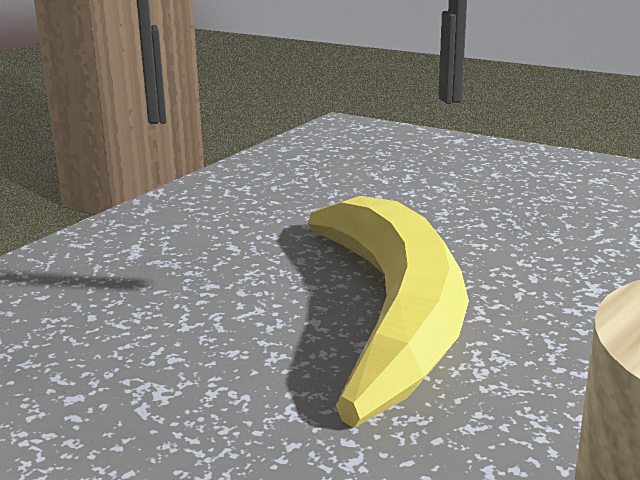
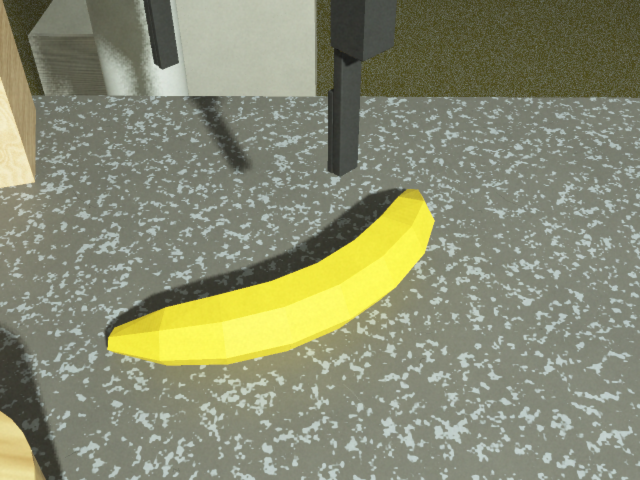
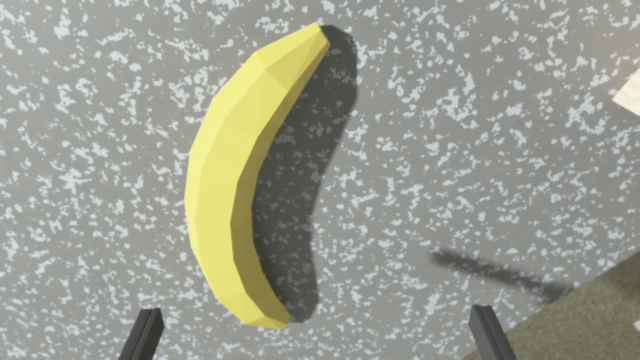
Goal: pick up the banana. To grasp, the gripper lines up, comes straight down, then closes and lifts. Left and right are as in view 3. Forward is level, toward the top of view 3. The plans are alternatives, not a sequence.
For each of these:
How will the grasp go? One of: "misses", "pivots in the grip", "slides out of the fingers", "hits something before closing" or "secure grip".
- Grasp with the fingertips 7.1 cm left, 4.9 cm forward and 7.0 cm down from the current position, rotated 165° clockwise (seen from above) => hits something before closing
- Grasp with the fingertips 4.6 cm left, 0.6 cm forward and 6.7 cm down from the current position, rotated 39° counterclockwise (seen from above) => slides out of the fingers
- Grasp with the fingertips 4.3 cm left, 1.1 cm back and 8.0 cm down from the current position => secure grip
